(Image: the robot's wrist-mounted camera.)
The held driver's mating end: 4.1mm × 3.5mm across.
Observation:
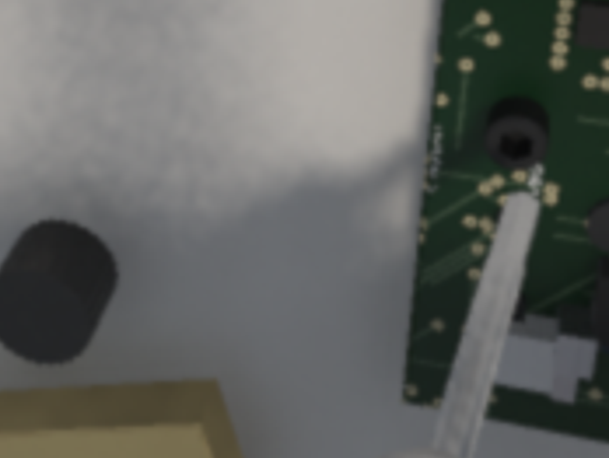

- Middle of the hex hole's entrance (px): [515, 145]
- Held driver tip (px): [524, 203]
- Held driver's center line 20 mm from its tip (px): [484, 337]
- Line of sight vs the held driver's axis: 46 degrees
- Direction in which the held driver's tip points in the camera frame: [0.41, -0.57, 0.71]
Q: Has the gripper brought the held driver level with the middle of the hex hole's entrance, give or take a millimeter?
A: No
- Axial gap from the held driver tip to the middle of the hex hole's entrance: 13 mm
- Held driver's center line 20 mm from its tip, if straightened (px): [515, 310]
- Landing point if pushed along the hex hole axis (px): [528, 147]
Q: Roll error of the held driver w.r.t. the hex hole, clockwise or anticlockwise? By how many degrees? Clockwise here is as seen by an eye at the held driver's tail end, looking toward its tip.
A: Hard to tell from this view: probably between 8 degrees clockwise and 20 degrees anticlockwise. A closer look or another angle would help.
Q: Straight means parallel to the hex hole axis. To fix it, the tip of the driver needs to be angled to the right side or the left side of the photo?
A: It needs to be angled to the left side.
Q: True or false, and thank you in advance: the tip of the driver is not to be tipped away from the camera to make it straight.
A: False
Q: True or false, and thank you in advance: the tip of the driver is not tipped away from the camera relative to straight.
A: True
